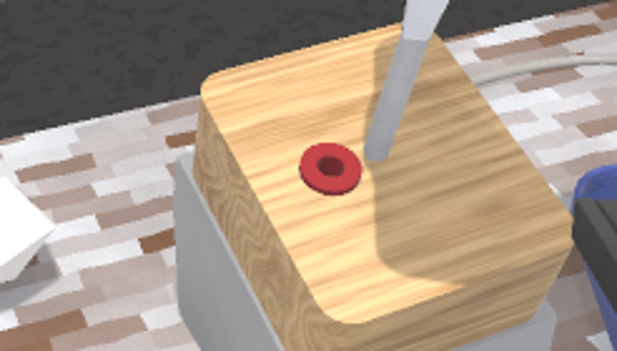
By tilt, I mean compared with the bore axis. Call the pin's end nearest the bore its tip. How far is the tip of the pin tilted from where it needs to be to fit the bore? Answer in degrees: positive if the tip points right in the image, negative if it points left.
-1.6°
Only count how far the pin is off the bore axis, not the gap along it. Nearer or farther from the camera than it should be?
farther
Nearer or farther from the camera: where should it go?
nearer
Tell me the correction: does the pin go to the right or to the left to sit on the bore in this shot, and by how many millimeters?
To the left, 11 millimeters
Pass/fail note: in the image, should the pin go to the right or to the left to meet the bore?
To the left
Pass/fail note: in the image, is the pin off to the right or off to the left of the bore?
Off to the right
